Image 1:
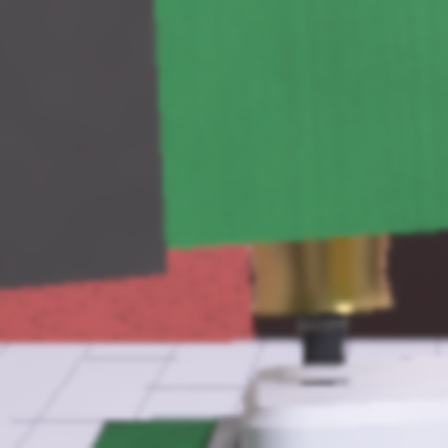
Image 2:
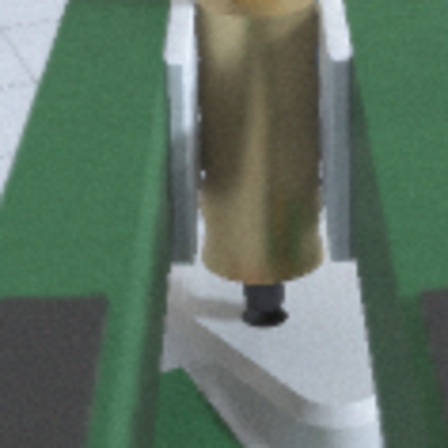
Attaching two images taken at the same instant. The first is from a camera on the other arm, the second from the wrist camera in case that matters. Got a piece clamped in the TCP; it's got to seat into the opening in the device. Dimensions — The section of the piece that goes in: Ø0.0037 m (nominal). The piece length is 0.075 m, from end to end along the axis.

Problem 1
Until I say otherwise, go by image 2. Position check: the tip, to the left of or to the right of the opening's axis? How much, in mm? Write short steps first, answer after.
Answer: Tip at (264, 302), opening at (264, 316)
Gap along the axis ≈ 1.4 mm
Pushed straight in, it lands at (264, 316)
Its miss has a component of 0.0 px to the left
Scale that way ≈ 10.88 px/mm
Offset = 0.0 / 10.88 = 0.0 mm
Answer: 0.0 mm
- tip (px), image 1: (324, 365)
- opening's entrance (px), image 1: (325, 382)
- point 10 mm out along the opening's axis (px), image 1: (319, 260)
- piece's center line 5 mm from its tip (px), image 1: (321, 304)
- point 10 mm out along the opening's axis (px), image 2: (261, 215)
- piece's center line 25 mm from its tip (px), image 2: (257, 43)
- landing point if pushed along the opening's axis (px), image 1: (325, 382)
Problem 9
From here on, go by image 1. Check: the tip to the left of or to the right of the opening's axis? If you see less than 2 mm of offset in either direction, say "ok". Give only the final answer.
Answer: ok
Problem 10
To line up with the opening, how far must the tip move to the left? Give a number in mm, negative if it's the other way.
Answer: 0.0
